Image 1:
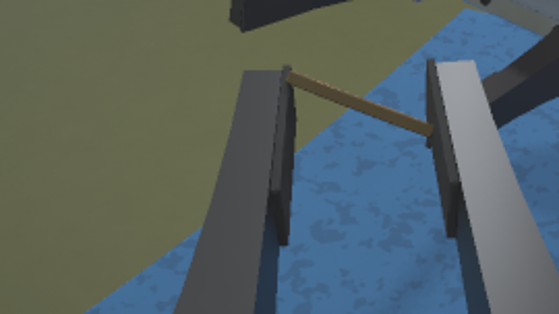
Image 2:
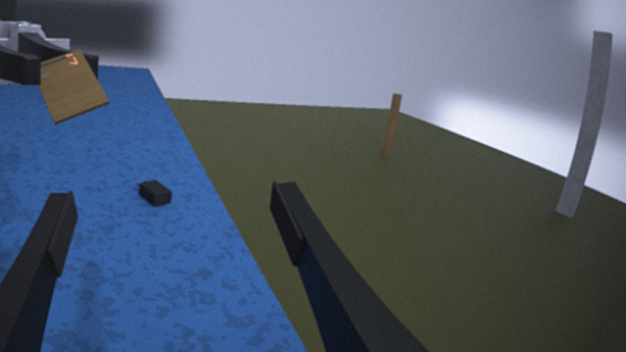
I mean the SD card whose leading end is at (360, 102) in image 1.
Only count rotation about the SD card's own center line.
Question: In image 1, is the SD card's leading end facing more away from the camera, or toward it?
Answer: Away

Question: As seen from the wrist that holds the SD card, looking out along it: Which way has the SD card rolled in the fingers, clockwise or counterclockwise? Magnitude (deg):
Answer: Clockwise, 24.2 deg

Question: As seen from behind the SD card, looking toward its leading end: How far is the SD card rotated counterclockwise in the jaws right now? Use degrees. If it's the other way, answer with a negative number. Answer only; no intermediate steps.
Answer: -24.2

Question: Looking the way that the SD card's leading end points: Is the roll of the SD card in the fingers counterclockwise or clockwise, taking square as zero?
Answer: Clockwise

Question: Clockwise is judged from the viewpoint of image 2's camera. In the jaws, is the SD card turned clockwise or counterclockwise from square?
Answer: Counterclockwise

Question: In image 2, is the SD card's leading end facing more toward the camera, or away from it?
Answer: Toward
